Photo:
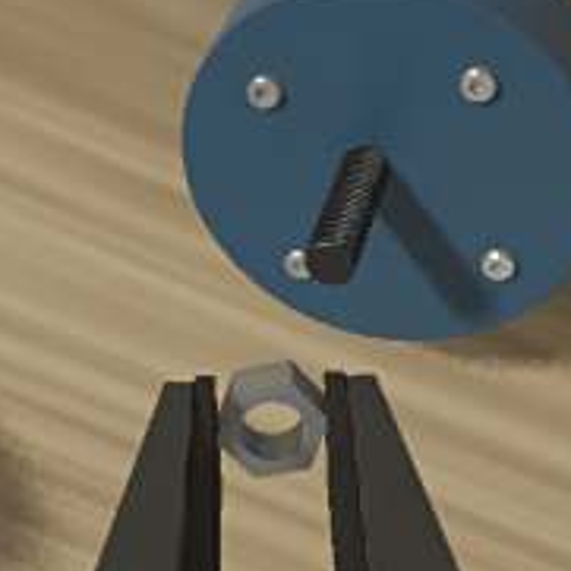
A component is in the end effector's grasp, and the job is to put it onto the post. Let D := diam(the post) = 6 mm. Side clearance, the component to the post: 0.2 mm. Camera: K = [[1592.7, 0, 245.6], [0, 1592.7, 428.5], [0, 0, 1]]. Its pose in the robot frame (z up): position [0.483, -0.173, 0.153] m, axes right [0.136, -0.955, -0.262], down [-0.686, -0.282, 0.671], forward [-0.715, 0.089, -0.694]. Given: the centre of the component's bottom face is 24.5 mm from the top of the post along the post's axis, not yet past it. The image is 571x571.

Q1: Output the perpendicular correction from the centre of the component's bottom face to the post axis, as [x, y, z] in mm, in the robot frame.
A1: [-1.2, -0.2, 0.0]

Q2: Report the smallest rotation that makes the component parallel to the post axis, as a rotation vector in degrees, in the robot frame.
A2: [-13, -16, 0]

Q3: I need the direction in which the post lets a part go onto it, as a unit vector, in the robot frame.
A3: [0.00, 0.00, -1.00]

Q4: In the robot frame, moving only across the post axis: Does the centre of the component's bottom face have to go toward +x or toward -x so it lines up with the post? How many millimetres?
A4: 1 mm -x

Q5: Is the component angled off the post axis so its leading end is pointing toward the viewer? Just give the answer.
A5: no

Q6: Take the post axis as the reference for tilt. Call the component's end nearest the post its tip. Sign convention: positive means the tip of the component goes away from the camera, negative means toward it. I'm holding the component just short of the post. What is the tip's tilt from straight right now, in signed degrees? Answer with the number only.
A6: 17.6

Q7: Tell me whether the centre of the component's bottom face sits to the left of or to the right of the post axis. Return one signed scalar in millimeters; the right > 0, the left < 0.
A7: 0

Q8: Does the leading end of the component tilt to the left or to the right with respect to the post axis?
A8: left

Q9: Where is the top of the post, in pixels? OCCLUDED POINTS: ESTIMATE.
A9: (328, 265)

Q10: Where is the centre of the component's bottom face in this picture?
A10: (271, 405)

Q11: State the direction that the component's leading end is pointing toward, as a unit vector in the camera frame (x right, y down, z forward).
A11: [0.00, -0.50, 0.87]

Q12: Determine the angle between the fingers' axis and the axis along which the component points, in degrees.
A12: 0.0

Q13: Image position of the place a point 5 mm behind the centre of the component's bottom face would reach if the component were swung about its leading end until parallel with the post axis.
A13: (258, 440)

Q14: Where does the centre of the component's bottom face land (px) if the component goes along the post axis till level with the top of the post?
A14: (328, 256)
